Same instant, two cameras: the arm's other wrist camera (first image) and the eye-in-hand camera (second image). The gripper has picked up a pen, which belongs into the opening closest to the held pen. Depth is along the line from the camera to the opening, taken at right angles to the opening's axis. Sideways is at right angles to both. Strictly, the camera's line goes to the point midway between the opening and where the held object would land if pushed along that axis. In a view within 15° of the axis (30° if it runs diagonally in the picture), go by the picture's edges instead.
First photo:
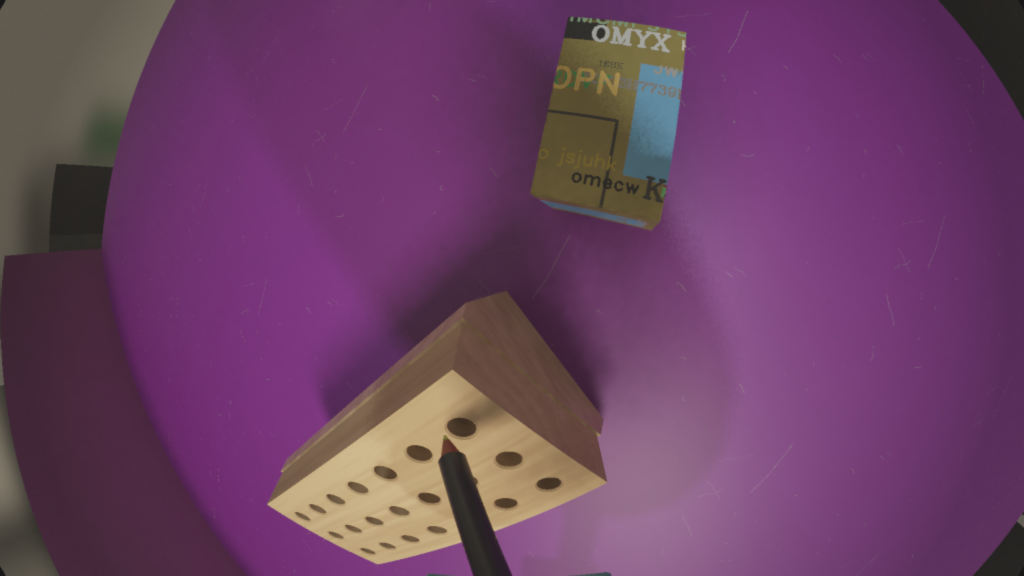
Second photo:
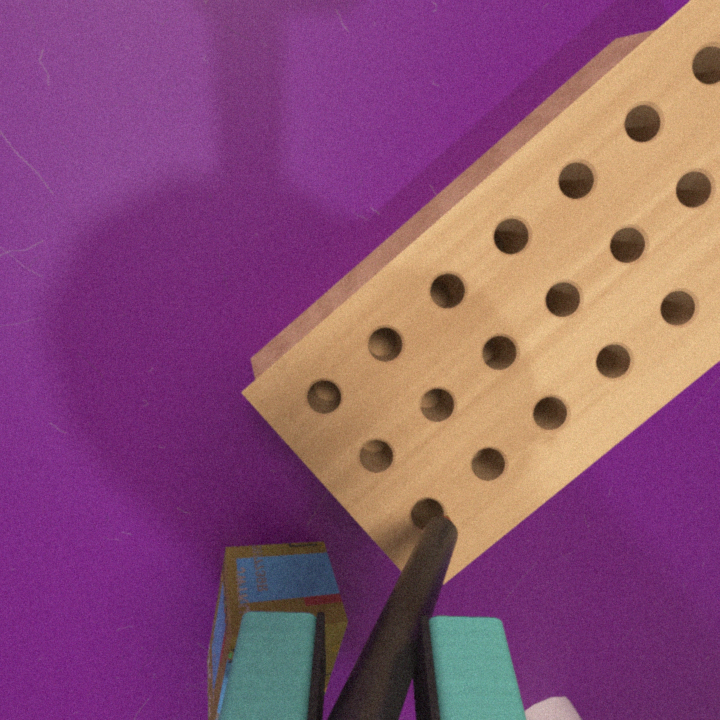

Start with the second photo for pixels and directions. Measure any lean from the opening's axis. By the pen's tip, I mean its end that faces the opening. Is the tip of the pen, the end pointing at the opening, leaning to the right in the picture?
Yes
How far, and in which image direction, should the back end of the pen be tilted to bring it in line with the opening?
18° to the right
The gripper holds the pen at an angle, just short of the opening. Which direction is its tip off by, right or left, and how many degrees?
Right, 18 degrees
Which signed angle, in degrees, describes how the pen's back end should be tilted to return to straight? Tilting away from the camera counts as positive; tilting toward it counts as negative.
+8°
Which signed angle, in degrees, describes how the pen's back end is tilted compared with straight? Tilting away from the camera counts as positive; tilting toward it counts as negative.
-8°
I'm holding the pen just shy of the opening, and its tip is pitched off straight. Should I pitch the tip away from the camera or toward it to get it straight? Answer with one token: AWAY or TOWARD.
TOWARD
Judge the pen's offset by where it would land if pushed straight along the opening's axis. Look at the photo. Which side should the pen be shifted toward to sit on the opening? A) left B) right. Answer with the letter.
A
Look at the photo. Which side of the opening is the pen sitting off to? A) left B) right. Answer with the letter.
B
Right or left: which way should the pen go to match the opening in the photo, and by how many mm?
Left, 5.4 mm
